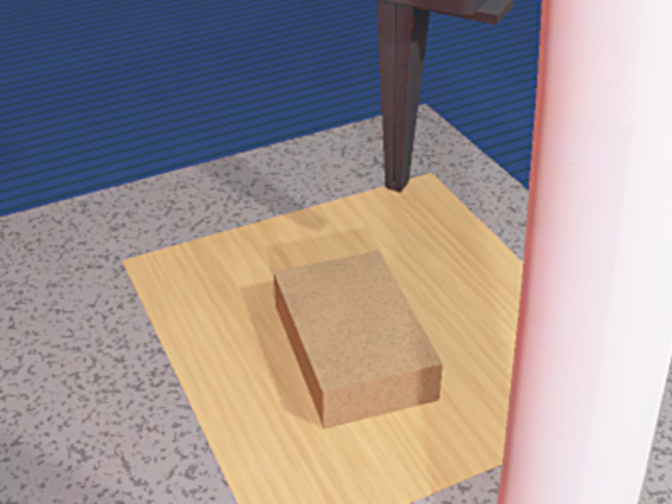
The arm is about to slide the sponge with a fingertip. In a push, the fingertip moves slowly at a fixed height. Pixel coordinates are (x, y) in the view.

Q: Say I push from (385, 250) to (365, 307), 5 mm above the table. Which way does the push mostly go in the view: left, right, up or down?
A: down

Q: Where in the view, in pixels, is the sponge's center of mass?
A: (353, 333)

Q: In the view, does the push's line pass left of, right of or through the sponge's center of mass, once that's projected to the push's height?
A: Through it

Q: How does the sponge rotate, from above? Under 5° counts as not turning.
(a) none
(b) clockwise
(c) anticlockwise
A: a
